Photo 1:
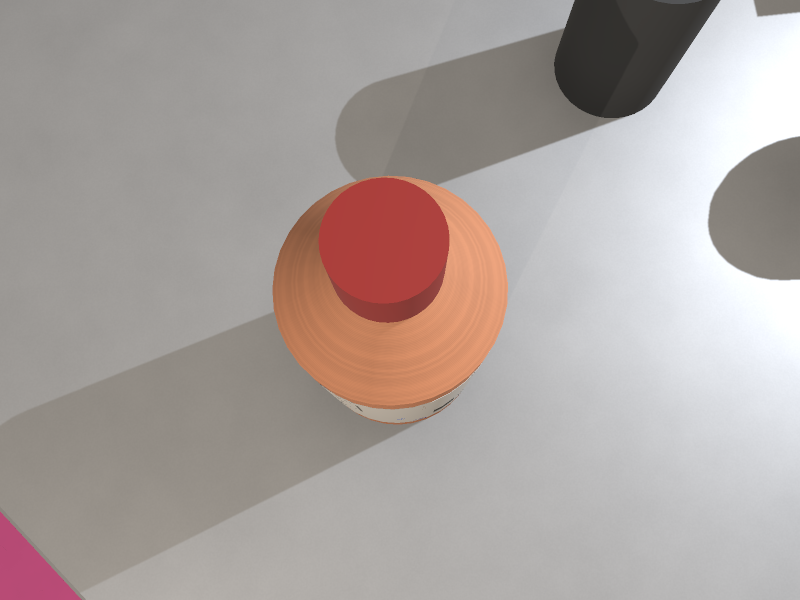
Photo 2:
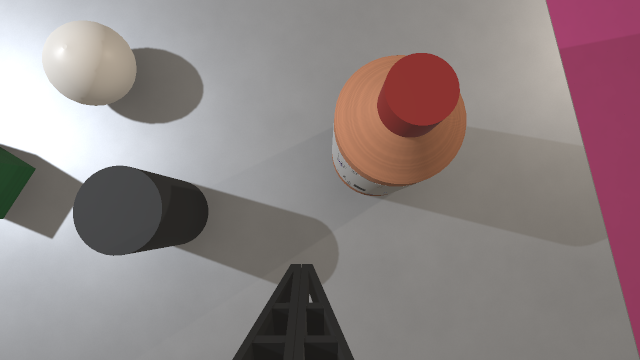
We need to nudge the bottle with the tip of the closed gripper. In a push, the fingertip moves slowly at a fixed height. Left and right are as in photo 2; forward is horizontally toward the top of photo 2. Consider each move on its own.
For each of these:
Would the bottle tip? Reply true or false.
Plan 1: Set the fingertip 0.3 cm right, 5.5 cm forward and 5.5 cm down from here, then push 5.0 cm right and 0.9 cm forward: true
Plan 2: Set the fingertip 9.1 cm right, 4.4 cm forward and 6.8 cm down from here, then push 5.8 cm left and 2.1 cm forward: true
